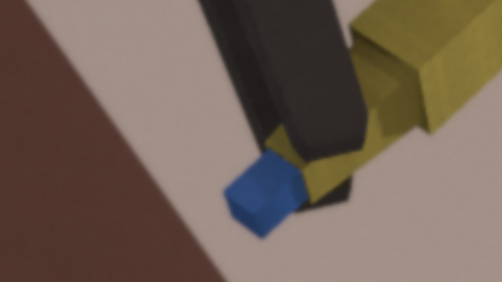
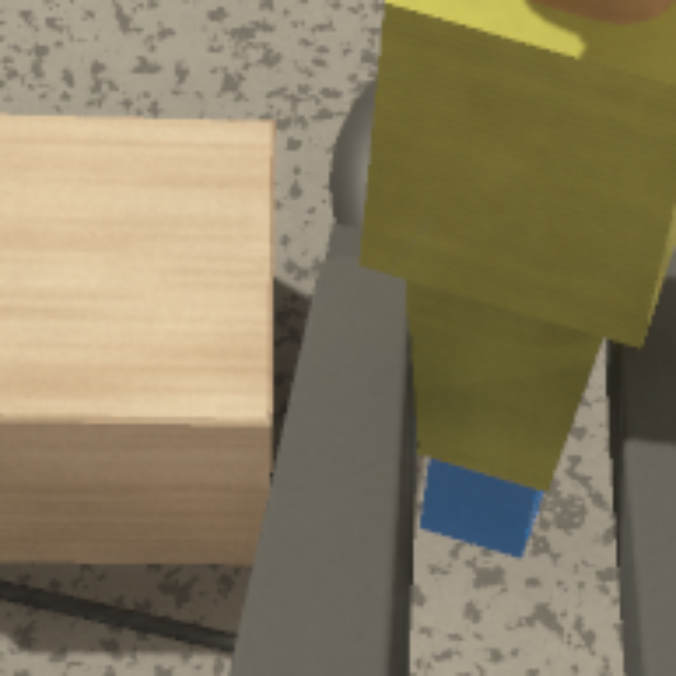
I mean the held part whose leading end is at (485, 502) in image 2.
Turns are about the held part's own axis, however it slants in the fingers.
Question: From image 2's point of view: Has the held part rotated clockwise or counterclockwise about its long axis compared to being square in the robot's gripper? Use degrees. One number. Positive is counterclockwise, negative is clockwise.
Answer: -17
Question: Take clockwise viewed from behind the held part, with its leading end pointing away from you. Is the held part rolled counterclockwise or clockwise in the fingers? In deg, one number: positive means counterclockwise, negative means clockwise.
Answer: -17
